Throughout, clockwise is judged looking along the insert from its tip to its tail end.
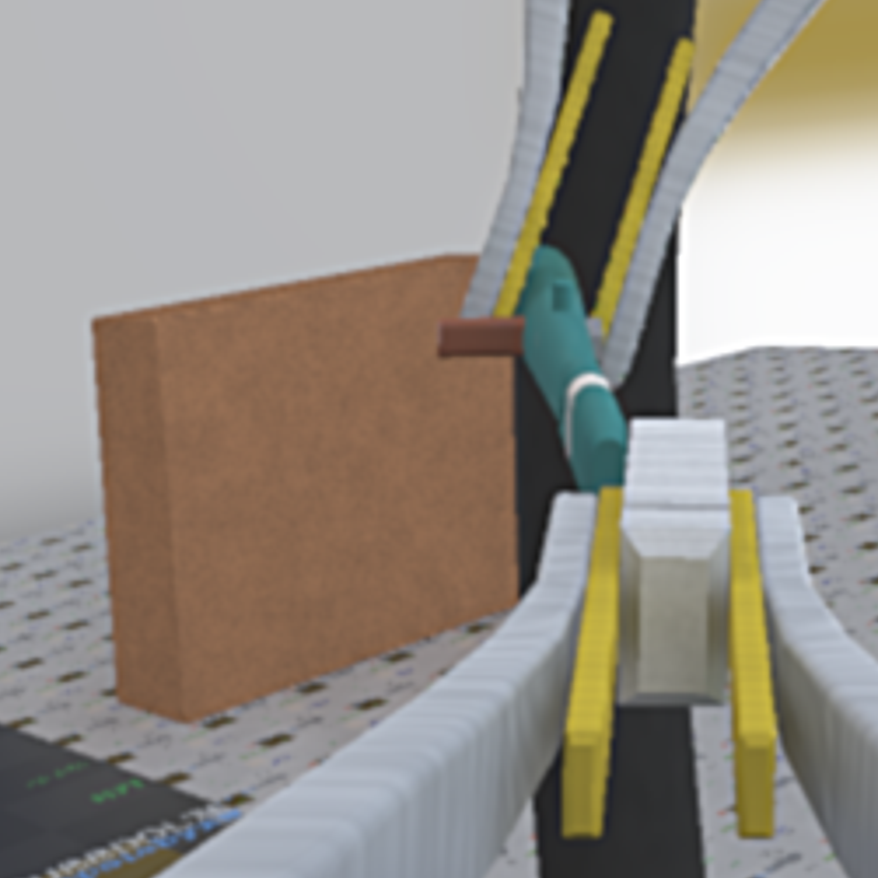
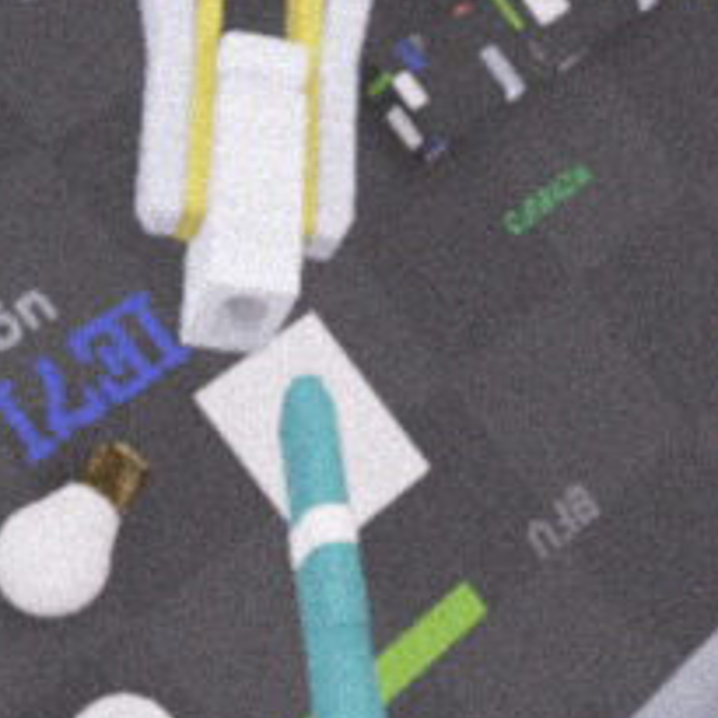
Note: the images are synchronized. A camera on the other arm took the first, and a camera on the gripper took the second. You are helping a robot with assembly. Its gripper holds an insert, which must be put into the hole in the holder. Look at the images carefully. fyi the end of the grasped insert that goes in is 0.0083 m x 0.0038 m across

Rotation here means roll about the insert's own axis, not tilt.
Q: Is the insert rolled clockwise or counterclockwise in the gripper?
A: Counterclockwise
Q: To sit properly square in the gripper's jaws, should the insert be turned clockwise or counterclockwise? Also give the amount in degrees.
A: Clockwise, 16.8°
